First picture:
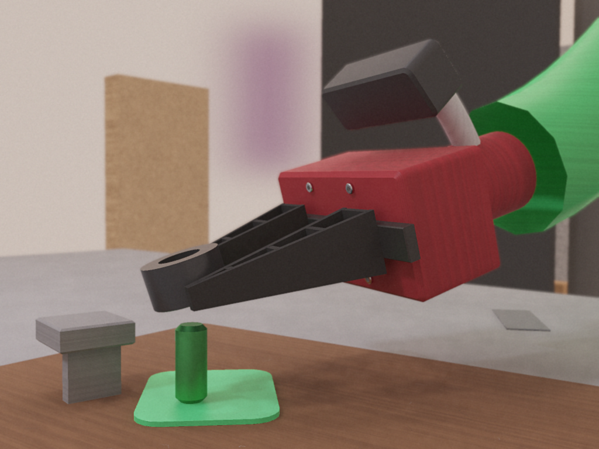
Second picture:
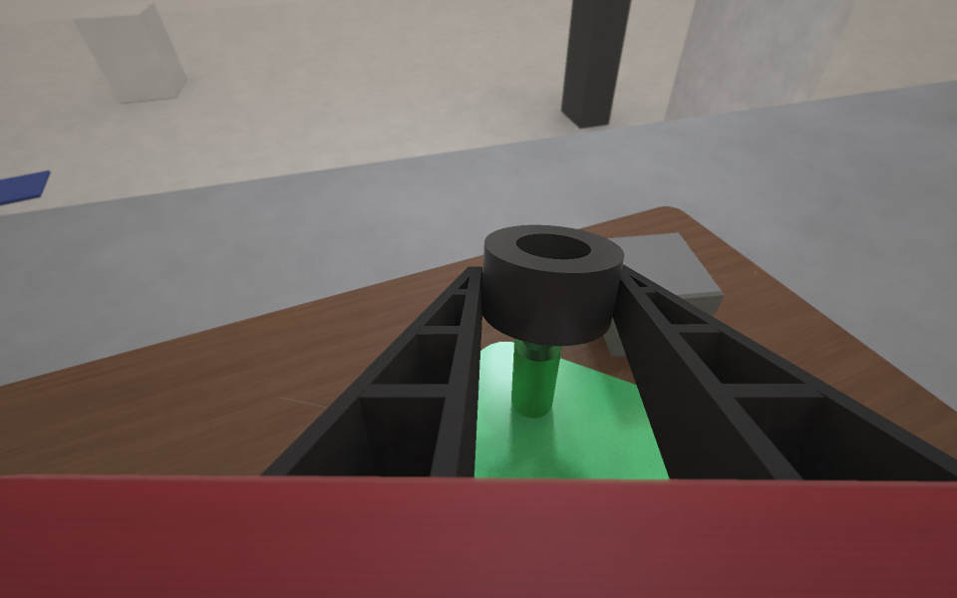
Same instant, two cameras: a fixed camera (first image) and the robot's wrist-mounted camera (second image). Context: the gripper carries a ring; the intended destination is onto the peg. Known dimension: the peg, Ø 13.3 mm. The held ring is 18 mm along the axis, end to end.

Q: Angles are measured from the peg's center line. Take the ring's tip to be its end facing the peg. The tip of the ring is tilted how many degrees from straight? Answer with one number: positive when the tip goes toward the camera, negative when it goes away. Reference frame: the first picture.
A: -3°
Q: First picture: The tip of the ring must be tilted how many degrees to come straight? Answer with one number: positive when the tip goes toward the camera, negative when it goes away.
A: +3°
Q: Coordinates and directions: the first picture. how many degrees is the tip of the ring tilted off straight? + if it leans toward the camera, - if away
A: -3°
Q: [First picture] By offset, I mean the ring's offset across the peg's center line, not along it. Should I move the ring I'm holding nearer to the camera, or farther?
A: I should move it nearer.
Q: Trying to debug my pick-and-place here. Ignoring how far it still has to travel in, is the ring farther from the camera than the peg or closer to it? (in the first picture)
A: Farther
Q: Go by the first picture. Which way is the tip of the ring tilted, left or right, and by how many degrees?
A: Right, 18 degrees
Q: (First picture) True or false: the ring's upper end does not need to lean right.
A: false
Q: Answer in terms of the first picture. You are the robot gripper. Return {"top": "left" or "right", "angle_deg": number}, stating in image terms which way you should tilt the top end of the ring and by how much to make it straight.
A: {"top": "right", "angle_deg": 18}
